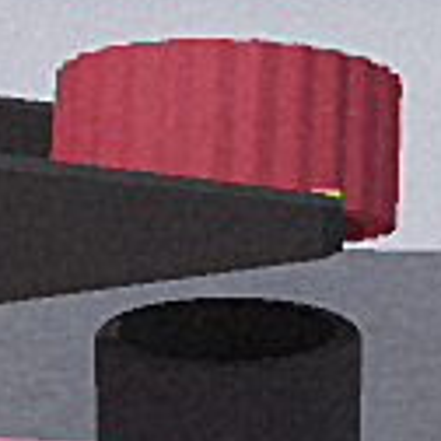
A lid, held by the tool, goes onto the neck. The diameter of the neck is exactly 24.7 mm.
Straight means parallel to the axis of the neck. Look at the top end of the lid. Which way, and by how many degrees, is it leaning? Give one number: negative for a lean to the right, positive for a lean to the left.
-3°

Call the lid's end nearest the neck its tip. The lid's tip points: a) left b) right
a

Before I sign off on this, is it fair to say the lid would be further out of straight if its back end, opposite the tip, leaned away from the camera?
Yes
